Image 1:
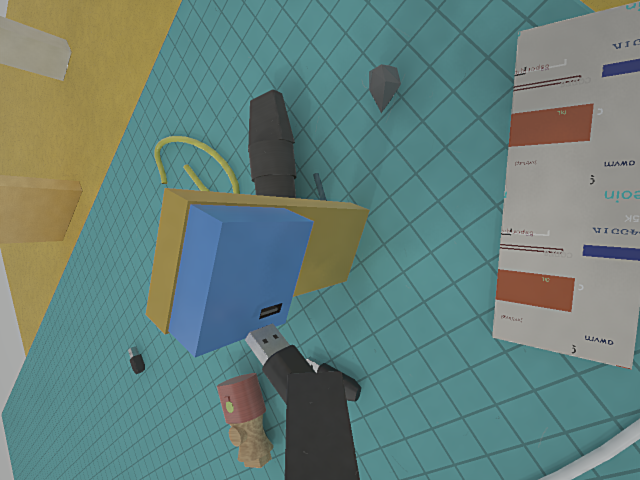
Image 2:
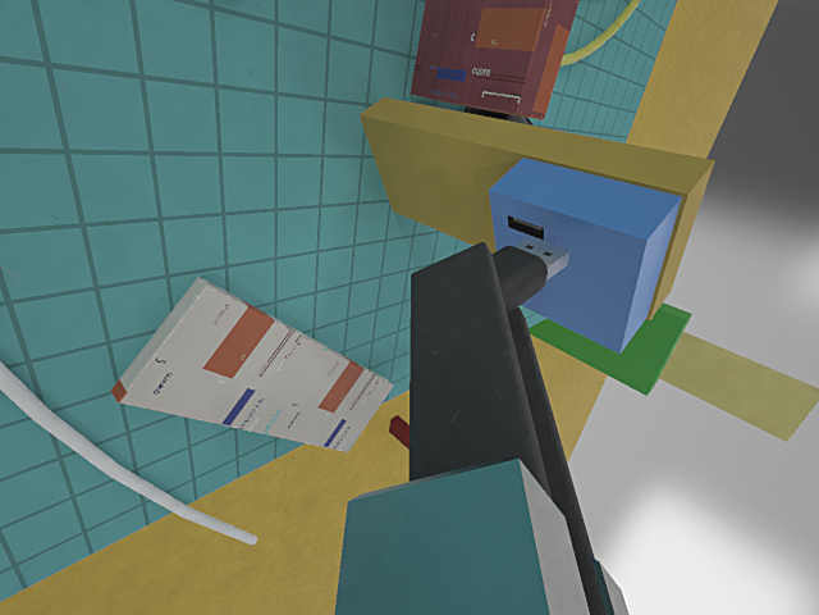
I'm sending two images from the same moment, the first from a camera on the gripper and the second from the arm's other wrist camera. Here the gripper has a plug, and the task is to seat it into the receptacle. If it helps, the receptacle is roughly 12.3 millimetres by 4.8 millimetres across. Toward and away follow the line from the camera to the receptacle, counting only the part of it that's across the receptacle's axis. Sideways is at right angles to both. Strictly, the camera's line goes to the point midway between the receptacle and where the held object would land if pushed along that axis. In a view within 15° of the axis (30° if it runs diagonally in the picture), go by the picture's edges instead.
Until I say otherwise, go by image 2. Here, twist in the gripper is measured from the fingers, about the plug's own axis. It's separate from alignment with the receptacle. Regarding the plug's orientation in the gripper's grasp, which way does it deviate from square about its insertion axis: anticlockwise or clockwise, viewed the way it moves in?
Clockwise
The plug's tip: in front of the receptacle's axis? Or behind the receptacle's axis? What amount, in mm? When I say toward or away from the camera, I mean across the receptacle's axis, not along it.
8 mm in front
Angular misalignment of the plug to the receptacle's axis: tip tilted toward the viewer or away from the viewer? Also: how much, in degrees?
15.3 degrees away
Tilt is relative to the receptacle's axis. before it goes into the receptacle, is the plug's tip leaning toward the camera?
no
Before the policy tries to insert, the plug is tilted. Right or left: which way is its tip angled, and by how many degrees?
Right, 9.6 degrees
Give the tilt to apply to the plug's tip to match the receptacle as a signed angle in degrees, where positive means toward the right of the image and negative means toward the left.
-9.6°
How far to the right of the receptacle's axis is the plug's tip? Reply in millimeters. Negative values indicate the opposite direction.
+9
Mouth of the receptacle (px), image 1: [271, 310]
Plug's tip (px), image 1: [259, 331]
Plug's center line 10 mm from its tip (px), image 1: [274, 352]
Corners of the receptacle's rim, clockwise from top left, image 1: [261, 309], [282, 302], [280, 312], [258, 319]
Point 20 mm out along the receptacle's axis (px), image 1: [307, 336]
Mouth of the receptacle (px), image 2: [525, 227]
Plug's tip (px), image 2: [548, 250]
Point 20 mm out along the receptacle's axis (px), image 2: [483, 270]
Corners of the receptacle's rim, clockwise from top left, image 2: [507, 215], [543, 227], [543, 240], [508, 227]
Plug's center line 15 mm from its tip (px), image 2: [516, 272]
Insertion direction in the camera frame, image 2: [0.67, -0.66, 0.33]
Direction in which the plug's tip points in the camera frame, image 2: [0.72, -0.44, 0.54]
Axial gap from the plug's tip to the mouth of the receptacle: 7 mm
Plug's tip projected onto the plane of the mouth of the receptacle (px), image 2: [562, 235]
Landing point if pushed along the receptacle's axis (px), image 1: [247, 322]
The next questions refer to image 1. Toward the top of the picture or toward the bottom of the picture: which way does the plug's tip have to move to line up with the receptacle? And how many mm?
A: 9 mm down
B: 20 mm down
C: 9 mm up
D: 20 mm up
C
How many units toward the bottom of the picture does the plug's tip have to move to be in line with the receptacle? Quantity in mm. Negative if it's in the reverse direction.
-9
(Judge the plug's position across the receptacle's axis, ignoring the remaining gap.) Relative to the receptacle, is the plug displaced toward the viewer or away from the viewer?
Toward the viewer
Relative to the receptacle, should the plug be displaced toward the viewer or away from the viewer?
Away from the viewer
